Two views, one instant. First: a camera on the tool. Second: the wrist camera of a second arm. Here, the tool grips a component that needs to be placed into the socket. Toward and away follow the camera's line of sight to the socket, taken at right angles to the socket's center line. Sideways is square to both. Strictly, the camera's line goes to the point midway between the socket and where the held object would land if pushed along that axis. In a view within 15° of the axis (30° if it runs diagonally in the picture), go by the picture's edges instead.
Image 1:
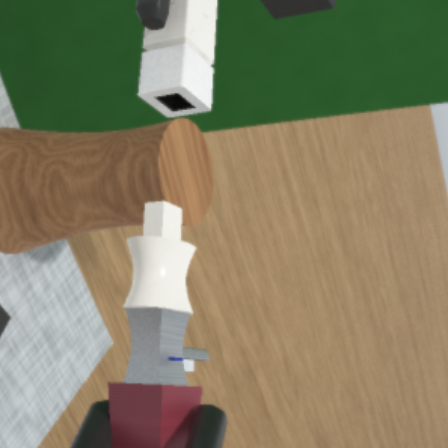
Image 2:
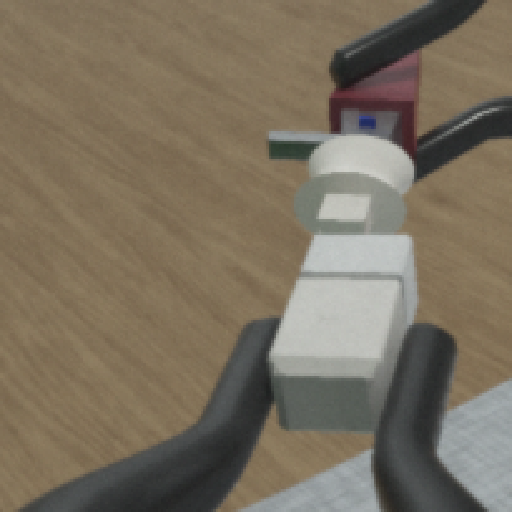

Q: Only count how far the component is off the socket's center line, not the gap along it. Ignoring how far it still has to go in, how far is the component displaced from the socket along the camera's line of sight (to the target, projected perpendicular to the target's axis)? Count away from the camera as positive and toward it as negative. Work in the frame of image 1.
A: +7.4 mm
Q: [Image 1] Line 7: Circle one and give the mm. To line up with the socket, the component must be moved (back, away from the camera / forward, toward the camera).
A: Forward, toward the camera, 7.4 mm
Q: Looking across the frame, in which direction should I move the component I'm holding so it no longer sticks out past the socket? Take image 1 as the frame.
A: To the right.
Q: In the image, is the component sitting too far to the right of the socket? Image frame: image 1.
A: No
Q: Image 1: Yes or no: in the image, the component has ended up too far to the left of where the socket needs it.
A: Yes
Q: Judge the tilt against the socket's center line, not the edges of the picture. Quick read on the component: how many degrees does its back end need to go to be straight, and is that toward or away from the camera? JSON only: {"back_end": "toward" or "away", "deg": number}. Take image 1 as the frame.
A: {"back_end": "toward", "deg": 3}
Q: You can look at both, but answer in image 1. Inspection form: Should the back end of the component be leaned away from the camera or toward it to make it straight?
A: The back end should be leaned 3° toward the camera.
